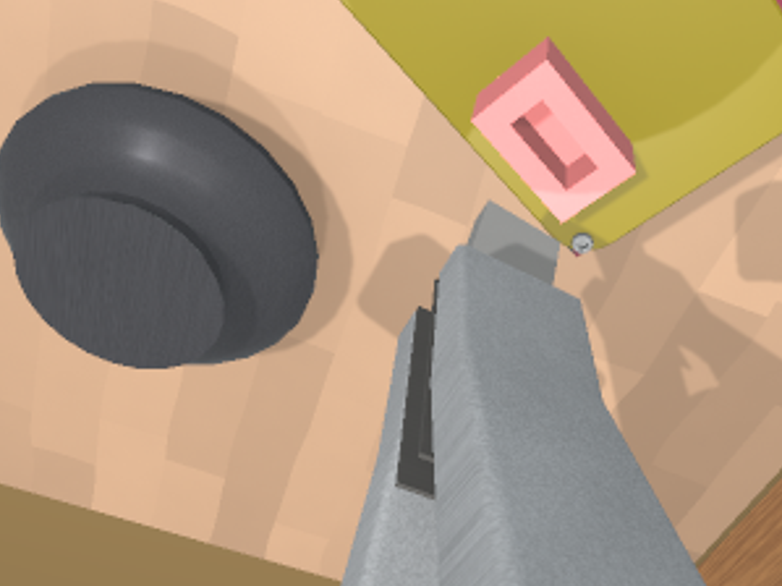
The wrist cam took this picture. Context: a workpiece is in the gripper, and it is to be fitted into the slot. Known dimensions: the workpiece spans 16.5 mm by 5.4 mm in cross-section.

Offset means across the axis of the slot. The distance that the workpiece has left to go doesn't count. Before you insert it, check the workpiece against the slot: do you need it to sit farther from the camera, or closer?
Closer
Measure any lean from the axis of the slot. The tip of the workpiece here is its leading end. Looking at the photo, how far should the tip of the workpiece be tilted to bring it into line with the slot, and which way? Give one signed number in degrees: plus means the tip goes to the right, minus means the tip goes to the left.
-4°
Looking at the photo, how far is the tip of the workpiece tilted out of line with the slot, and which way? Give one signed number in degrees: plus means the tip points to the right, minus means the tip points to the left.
4°
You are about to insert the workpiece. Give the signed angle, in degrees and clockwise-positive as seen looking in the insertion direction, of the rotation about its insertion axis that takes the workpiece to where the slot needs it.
+20°
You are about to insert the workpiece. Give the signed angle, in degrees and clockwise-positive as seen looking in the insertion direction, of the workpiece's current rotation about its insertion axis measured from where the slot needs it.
-20°
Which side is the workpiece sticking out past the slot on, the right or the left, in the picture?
left
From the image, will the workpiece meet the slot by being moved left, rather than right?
No
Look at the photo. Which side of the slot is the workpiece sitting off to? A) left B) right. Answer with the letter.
A
